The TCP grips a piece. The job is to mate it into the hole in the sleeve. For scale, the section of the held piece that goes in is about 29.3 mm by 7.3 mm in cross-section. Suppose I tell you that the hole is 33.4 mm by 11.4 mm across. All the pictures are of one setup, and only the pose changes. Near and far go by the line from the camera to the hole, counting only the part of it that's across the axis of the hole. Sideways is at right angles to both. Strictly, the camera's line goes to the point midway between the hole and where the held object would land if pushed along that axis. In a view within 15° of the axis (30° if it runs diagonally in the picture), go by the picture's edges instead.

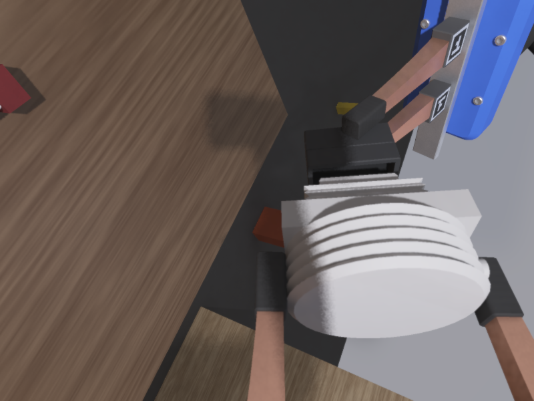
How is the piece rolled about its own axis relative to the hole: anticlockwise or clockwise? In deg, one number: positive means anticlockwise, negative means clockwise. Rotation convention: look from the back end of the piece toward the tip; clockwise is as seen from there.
-1

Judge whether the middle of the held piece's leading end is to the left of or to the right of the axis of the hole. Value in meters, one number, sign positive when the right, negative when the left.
0.001

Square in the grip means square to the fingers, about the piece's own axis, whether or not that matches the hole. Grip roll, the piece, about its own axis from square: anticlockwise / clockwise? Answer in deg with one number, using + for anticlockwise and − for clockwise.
8

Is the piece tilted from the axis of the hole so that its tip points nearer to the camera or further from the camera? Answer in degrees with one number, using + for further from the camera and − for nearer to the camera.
0
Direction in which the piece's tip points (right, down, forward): [0.01, -0.75, 0.66]
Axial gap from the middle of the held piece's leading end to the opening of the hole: 0.009 m

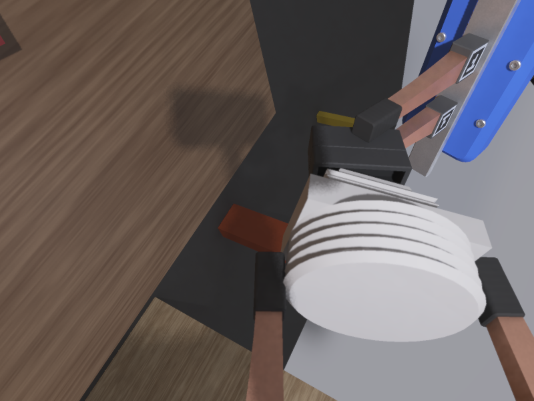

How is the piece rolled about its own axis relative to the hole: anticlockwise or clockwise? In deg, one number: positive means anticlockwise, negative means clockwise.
-11

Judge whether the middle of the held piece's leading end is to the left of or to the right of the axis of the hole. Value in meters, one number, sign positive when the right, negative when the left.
0.004

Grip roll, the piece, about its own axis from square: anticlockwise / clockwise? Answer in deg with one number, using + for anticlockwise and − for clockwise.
-11

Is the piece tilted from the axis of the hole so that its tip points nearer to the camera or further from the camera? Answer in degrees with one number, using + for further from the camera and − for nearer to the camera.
3
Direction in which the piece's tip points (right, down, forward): [0.15, -0.73, 0.66]
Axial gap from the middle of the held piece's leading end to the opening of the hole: 0.002 m

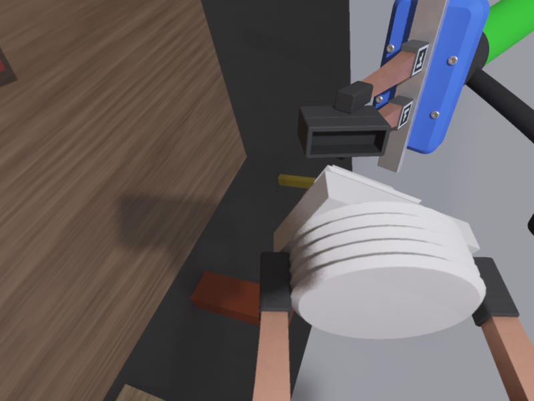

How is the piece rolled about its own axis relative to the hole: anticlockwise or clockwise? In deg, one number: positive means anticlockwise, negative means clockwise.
-23

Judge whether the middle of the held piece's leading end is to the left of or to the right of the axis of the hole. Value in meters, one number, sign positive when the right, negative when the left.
-0.004

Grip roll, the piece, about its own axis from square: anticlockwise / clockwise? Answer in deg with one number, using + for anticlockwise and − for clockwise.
-23

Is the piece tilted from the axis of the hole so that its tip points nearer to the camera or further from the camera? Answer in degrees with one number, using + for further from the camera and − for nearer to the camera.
-7
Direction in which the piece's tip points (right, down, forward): [0.01, -0.75, 0.66]
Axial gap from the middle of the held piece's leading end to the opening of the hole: 0.027 m

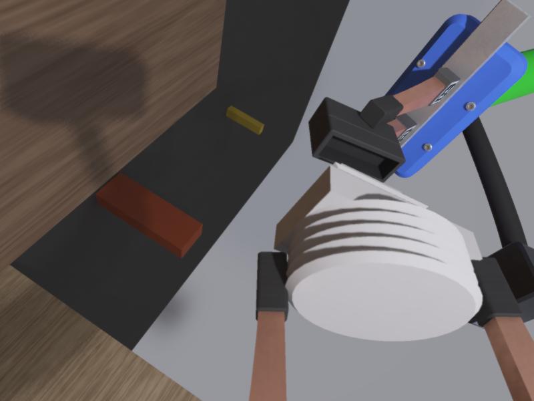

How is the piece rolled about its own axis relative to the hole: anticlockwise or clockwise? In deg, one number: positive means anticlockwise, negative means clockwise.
-1

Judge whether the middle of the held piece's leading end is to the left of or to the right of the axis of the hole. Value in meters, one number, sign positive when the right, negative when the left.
0.000

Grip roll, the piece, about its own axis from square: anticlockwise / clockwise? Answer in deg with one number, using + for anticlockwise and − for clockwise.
-25

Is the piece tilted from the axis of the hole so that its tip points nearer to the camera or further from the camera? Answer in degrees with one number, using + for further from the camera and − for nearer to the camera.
3
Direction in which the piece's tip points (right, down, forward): [0.11, -0.74, 0.66]
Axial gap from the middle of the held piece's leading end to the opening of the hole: 0.014 m

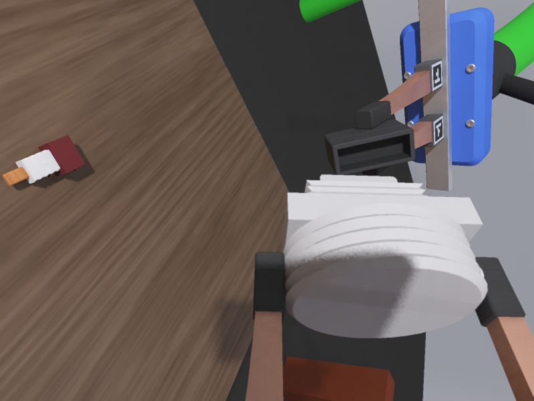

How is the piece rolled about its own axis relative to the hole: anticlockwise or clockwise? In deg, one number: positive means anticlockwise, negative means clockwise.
-14

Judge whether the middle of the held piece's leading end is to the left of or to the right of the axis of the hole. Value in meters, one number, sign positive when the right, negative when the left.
-0.016

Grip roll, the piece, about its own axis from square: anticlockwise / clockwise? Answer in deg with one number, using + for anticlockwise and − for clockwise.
0

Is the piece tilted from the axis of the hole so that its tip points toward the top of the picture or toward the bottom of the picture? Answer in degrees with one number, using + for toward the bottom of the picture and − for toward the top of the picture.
-25
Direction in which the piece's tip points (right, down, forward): [0.01, -0.75, 0.66]
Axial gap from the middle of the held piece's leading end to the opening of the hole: 0.030 m

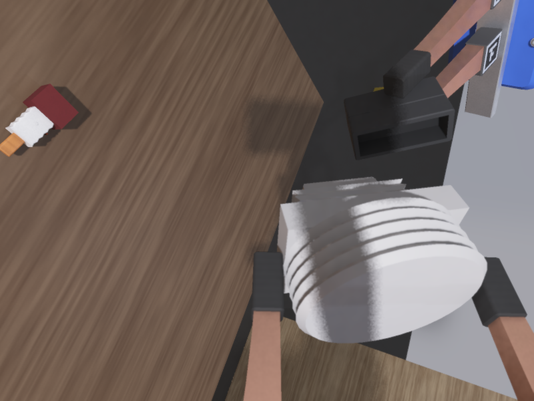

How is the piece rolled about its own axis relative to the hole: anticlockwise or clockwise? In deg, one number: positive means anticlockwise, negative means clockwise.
-19

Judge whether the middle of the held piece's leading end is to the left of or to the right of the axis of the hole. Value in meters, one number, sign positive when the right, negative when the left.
-0.028

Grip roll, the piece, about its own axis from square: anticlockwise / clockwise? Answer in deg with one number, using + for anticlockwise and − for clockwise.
0
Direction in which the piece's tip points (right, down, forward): [-0.18, -0.69, 0.70]
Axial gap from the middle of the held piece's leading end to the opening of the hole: 0.014 m

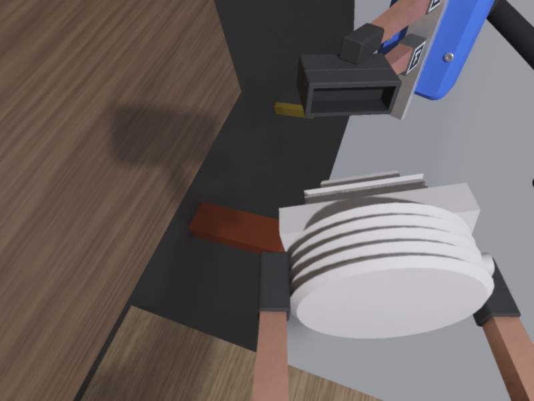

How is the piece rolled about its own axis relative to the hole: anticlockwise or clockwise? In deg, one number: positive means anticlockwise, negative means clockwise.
14

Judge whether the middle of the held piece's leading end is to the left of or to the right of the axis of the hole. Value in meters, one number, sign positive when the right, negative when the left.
-0.010

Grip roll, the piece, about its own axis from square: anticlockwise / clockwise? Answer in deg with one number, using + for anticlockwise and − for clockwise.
14

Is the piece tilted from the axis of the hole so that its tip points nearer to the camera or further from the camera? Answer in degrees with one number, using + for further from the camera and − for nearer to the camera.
3
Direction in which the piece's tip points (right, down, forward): [0.01, -0.75, 0.66]
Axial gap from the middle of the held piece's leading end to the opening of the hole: 0.028 m
